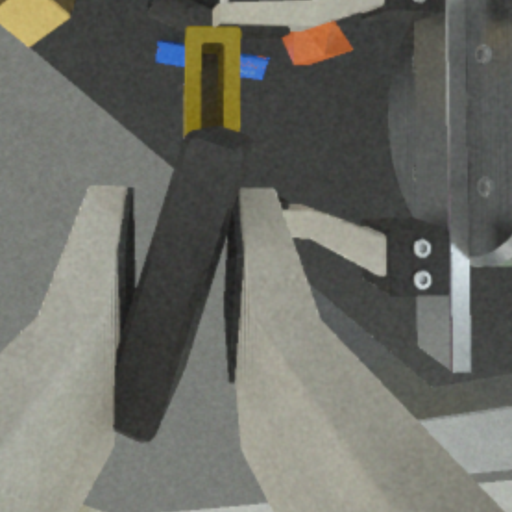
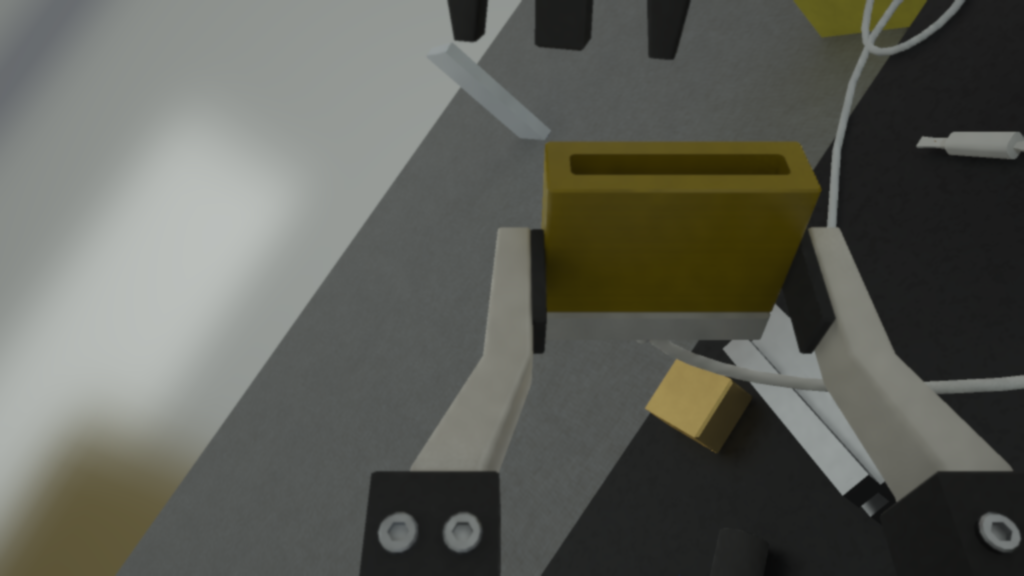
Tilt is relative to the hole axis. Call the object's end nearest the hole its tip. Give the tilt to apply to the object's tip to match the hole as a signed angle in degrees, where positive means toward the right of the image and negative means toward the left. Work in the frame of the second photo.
-2°
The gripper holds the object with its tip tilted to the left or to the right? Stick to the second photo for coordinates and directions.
The tip is tilted to the right.
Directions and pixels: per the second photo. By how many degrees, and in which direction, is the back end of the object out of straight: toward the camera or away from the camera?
11°, away from the camera
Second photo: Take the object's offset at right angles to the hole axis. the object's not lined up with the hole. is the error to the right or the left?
to the left
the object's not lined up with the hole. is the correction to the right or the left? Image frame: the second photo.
to the right
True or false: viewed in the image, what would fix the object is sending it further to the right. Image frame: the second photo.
True
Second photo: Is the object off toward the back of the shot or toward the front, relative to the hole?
Toward the front
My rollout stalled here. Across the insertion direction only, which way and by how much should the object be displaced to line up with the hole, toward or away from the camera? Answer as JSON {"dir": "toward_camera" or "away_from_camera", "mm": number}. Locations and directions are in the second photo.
{"dir": "away_from_camera", "mm": 4.5}
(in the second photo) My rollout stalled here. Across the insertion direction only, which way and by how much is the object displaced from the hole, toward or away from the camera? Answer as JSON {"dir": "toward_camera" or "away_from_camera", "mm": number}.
{"dir": "toward_camera", "mm": 4.5}
